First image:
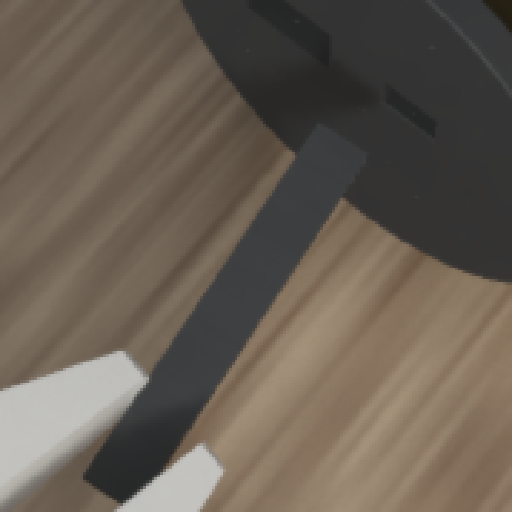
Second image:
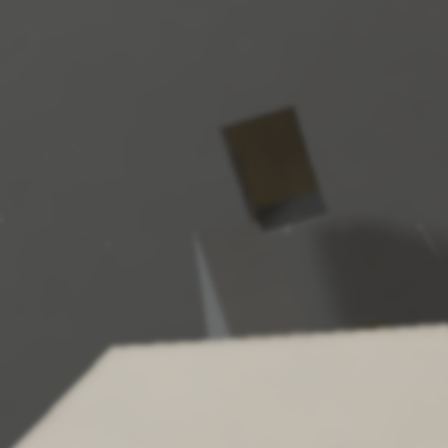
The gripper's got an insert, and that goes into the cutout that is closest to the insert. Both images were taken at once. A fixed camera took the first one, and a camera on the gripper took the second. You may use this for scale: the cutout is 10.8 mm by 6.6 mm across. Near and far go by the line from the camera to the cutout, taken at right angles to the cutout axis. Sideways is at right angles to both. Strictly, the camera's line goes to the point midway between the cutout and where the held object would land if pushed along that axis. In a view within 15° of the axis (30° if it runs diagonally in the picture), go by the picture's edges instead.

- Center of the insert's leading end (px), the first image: (342, 142)
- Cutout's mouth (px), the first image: (408, 111)
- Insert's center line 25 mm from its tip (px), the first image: (257, 271)
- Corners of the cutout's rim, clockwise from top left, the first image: (384, 83), (435, 121), (433, 140), (382, 102)
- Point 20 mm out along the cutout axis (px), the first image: (329, 194)
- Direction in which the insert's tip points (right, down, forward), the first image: [0.52, -0.78, 0.35]
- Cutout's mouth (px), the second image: (275, 172)
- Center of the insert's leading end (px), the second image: (233, 281)
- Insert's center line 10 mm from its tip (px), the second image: (246, 315)
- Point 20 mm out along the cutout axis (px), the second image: (284, 265)
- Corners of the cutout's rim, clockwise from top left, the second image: (222, 128), (294, 107), (328, 215), (258, 235)
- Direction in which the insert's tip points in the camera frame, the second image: [-0.16, -0.18, 0.97]
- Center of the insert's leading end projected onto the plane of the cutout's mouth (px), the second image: (231, 217)
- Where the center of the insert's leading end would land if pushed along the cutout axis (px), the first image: (395, 86)
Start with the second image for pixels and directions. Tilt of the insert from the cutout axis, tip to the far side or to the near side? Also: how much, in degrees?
10 deg to the far side
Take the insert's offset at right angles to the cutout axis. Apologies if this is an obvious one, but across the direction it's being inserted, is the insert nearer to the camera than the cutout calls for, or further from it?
further
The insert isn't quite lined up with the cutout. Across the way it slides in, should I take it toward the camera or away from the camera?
toward
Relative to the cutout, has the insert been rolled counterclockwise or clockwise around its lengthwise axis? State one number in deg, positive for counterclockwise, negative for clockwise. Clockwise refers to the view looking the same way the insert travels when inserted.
-11
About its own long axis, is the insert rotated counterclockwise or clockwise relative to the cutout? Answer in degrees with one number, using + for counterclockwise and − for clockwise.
-11
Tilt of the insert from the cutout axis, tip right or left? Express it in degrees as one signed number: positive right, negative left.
-6
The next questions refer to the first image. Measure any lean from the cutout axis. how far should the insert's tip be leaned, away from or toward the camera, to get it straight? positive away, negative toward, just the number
+5°
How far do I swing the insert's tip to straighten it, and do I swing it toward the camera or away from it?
5°, away from the camera
